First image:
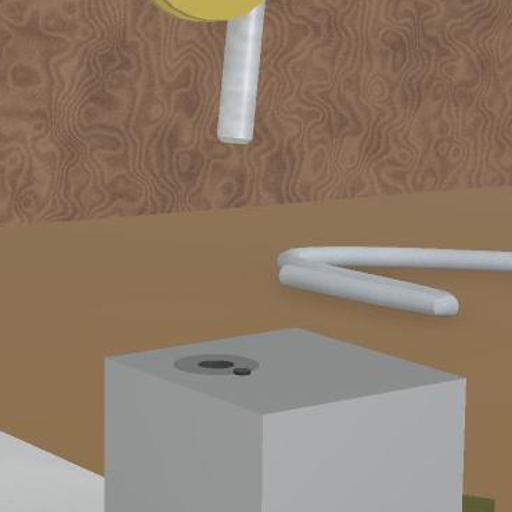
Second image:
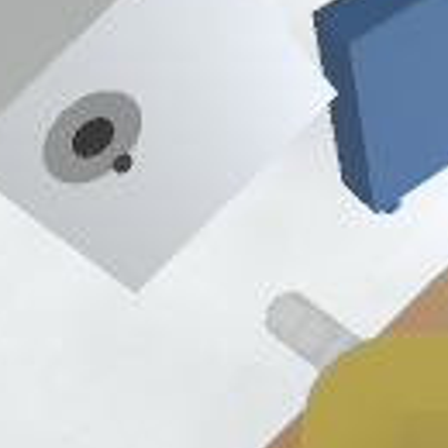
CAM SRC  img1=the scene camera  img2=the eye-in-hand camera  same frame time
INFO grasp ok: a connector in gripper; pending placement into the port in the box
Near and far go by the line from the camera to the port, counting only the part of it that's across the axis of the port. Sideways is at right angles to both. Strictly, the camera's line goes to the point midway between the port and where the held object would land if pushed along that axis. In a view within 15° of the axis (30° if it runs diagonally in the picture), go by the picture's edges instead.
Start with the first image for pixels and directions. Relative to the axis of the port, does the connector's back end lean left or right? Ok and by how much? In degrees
Right, 4.8°
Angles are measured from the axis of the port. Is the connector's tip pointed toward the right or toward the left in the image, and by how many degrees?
Toward the left, 4.8°
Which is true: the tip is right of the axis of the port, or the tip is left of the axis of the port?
Right
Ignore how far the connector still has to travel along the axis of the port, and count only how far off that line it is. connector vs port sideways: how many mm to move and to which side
1.8 mm, left
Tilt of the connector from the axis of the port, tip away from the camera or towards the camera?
Towards
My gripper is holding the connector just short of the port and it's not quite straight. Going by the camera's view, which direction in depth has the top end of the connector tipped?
Away from the camera
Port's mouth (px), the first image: (216, 364)
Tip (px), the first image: (234, 142)
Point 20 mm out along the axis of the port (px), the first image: (217, 193)
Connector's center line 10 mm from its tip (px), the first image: (242, 54)
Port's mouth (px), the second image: (93, 137)
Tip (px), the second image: (279, 308)
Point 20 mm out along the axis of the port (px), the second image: (220, 274)
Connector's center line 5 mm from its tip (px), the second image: (321, 340)
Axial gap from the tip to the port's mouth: 25.8 mm
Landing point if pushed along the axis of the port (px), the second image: (111, 131)
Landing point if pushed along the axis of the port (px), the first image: (232, 364)
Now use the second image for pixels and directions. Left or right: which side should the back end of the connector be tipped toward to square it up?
Left
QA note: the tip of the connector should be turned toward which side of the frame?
Right
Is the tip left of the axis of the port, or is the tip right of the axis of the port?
Right
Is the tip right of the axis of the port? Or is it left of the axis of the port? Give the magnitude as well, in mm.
Right, 1.6 mm
